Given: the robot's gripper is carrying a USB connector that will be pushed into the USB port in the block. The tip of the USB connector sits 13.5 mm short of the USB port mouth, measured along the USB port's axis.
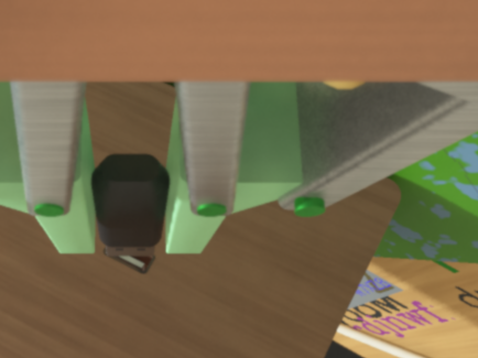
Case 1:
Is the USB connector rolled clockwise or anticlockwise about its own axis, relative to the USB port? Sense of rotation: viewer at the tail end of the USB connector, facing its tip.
Anticlockwise
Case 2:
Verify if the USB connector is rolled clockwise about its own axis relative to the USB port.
No
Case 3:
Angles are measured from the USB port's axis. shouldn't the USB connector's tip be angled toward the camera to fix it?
yes
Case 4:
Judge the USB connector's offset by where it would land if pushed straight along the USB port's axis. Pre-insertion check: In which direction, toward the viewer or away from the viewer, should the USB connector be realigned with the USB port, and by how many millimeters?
Away from the viewer, 3 mm
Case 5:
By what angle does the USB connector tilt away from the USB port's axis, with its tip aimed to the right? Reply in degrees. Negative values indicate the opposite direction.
-5
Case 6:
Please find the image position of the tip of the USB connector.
(130, 247)
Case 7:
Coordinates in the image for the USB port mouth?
(129, 254)
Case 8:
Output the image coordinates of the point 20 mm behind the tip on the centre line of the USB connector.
(130, 220)
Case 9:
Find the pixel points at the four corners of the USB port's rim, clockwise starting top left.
(113, 236), (153, 256), (144, 272), (104, 252)
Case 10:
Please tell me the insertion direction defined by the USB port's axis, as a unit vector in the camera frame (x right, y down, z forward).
[0.10, 0.27, 0.96]
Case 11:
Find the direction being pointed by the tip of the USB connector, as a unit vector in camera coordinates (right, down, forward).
[0.00, 0.23, 0.97]
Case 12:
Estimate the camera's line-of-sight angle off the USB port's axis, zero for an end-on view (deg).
20
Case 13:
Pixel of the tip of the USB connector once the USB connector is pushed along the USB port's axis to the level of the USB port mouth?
(135, 264)
